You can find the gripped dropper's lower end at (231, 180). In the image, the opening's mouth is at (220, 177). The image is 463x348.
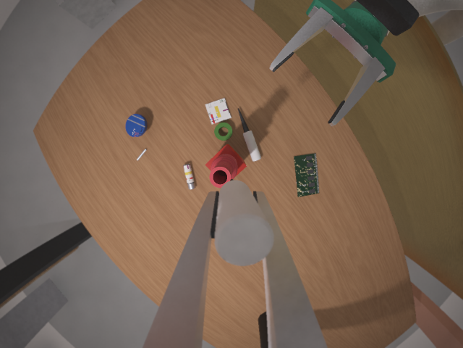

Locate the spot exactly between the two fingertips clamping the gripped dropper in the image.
(236, 194)

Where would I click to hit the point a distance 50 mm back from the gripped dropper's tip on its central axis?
(235, 195)

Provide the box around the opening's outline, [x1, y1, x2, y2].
[212, 170, 227, 184]

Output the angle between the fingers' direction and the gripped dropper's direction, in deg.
23°

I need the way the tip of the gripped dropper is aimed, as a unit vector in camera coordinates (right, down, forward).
[-0.04, -0.15, 0.99]

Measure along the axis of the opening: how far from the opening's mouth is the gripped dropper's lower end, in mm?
Unclear from nearly end-on: roughly 13 to 32 mm. A look from the side would help.

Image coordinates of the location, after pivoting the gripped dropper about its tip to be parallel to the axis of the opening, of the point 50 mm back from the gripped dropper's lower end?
(229, 196)

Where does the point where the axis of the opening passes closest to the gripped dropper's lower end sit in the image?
(217, 181)

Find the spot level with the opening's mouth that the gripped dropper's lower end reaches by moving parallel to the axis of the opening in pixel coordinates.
(232, 175)

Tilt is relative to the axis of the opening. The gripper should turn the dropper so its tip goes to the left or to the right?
So the tip goes to the right.

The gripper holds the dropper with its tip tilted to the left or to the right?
The tip is tilted to the left.

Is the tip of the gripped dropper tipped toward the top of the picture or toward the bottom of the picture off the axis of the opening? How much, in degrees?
0°

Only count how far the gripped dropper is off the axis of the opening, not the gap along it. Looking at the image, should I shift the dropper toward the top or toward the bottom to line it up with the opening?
Shift it toward the bottom of the image.

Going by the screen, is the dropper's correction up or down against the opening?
The correction is down on the screen.

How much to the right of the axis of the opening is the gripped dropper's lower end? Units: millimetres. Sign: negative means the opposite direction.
+11.3

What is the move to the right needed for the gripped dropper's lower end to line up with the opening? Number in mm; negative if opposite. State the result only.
-11.3
